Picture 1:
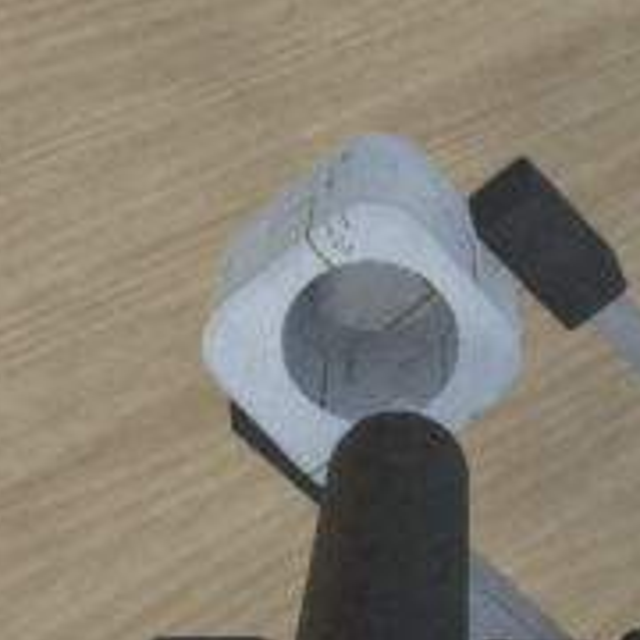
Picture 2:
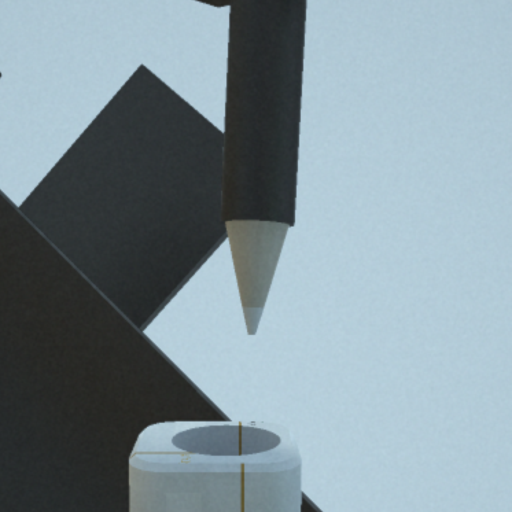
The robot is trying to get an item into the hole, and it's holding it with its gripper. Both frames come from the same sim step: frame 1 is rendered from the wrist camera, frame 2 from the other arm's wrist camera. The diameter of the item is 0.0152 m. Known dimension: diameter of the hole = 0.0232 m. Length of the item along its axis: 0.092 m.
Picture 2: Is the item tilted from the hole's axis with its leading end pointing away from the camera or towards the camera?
Towards
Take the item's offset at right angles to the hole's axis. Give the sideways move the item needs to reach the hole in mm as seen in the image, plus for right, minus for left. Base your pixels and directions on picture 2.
-5.3 mm
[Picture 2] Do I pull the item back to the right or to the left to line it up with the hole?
left
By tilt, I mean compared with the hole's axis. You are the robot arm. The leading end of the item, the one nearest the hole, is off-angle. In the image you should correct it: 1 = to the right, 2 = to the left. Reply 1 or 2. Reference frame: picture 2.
1
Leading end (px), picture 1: (405, 402)
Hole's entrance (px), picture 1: (370, 343)
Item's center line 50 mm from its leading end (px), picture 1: (387, 592)
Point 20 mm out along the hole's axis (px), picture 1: (365, 412)
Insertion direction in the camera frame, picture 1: [0.00, -0.34, 0.94]
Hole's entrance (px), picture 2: (226, 439)
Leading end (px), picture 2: (251, 334)
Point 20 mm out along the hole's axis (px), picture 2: (226, 346)
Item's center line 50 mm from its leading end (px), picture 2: (264, 85)
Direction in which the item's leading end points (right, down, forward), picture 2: [-0.05, 1.00, 0.08]
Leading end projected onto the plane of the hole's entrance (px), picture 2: (251, 440)
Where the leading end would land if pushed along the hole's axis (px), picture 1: (406, 324)
